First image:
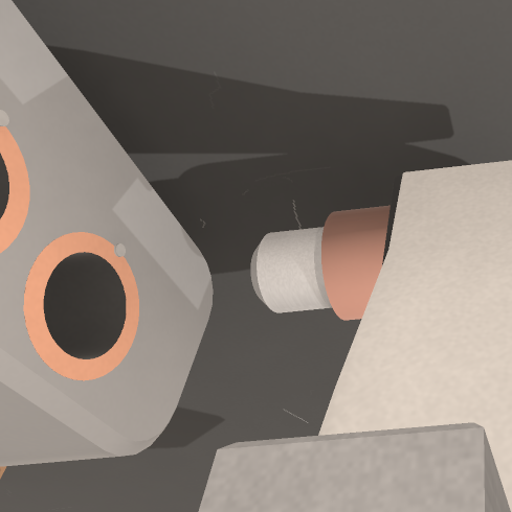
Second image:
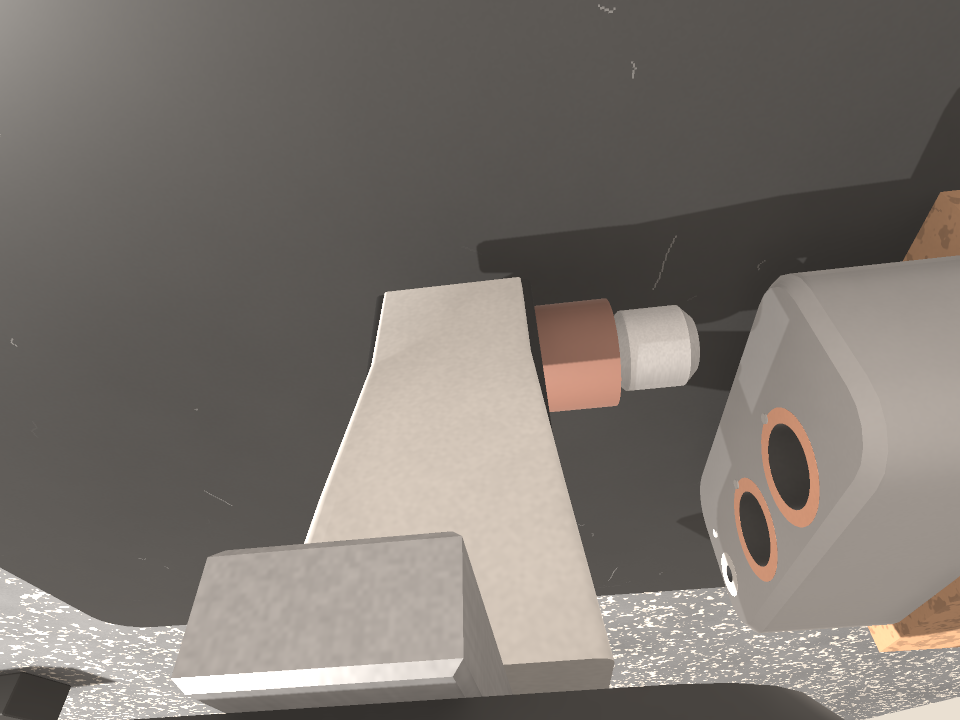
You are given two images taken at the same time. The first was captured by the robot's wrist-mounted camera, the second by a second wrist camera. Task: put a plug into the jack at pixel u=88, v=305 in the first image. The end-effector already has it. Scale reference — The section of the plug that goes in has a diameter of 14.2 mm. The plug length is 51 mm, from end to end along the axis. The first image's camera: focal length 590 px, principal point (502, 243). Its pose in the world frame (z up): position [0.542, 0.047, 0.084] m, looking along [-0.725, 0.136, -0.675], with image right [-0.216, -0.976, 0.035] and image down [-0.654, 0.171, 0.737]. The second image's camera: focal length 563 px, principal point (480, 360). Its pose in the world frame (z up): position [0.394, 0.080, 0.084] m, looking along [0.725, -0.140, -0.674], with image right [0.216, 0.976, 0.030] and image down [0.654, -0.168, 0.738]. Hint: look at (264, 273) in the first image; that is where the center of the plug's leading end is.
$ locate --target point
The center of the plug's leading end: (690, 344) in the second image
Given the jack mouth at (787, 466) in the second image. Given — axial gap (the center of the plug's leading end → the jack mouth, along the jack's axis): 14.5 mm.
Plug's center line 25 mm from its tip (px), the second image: (547, 358)
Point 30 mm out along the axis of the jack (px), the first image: (297, 283)
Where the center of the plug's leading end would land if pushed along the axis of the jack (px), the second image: (775, 335)
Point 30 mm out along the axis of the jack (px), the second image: (614, 481)

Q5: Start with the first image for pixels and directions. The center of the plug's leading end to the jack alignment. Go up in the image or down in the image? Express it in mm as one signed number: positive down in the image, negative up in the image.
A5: 2.0

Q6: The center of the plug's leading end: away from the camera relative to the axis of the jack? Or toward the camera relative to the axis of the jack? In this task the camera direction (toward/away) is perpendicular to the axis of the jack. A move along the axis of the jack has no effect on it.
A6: Away
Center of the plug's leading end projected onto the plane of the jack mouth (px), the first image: (185, 282)
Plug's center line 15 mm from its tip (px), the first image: (347, 265)
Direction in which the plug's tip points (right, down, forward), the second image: [0.99, -0.10, -0.07]
